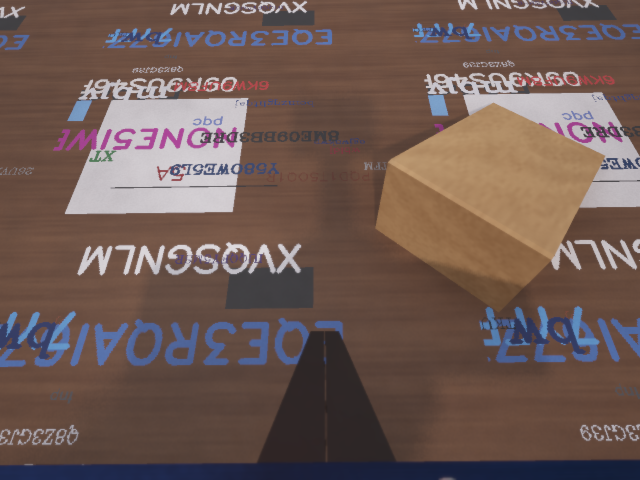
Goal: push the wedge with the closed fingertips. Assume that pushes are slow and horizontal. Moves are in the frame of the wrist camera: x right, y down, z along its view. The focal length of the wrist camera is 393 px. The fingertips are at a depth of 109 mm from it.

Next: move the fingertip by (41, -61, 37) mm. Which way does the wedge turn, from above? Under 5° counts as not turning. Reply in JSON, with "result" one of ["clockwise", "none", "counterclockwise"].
{"result": "clockwise"}
